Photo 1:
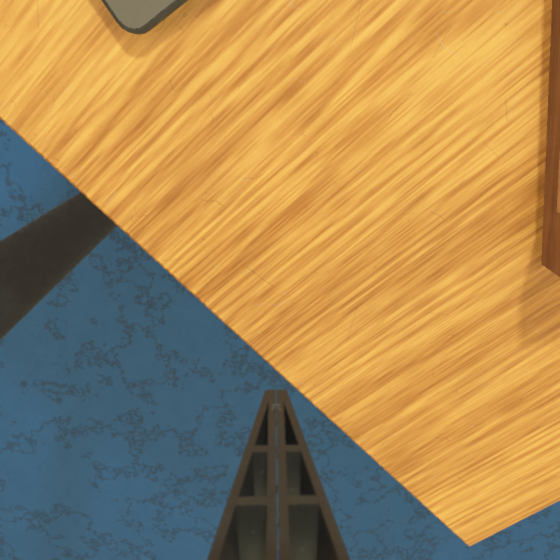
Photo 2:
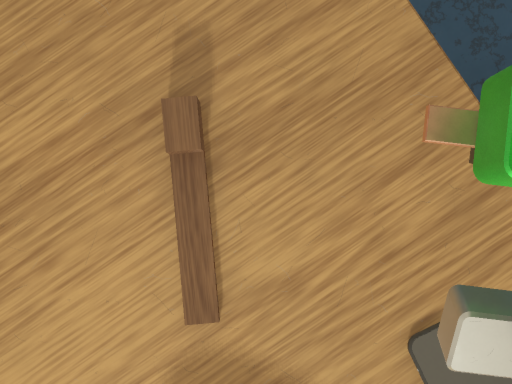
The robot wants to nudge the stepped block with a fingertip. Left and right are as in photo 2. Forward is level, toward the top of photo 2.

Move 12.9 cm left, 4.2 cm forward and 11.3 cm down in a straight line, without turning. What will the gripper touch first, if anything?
Nothing
